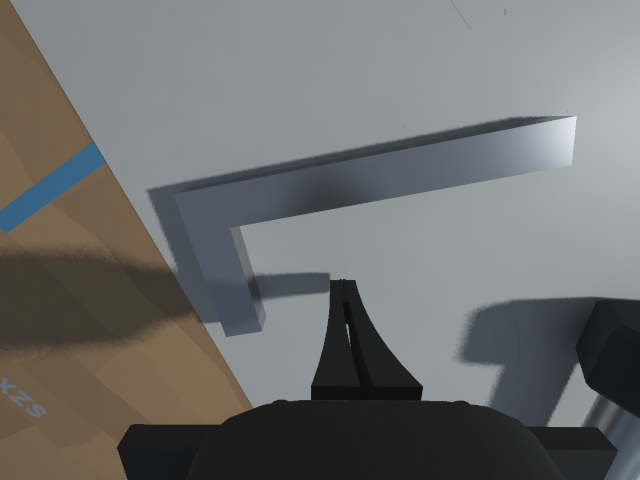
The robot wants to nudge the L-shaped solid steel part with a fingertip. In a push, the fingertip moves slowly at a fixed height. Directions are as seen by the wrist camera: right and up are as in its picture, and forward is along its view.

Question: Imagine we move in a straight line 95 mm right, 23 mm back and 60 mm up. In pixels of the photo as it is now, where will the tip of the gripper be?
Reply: [609, 134]

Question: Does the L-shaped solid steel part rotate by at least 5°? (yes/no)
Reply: no

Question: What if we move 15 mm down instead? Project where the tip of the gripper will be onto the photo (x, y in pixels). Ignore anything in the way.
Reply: [342, 323]
